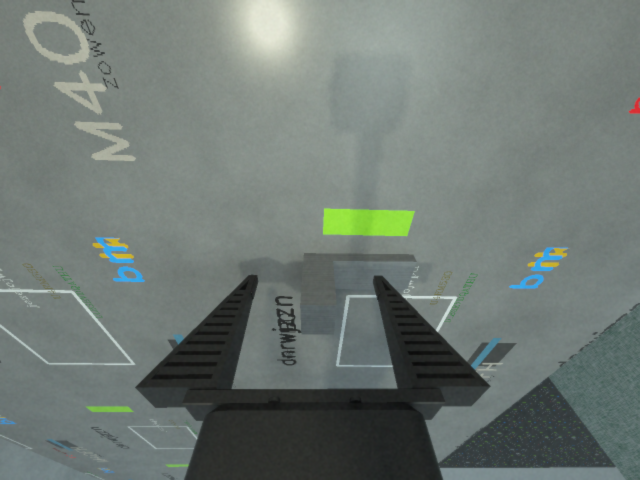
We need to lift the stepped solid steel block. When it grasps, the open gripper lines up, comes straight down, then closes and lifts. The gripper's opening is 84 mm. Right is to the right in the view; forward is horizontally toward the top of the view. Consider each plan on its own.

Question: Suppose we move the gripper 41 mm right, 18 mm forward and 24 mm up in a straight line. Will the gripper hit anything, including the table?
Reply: No

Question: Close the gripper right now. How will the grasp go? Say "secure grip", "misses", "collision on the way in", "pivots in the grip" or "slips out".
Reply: secure grip

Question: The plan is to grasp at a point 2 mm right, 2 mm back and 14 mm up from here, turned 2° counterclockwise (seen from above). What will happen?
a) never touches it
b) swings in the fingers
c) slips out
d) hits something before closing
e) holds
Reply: e

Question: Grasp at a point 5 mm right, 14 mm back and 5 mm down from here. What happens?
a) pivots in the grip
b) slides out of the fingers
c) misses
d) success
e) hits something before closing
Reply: d

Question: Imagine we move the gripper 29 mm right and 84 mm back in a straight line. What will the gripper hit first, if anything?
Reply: Nothing

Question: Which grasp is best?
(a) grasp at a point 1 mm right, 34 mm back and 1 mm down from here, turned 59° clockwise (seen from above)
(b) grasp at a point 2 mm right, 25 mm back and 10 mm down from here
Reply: (b)

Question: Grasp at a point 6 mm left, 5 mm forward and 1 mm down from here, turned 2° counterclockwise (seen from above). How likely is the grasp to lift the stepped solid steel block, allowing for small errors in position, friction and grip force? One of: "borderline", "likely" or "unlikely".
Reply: borderline
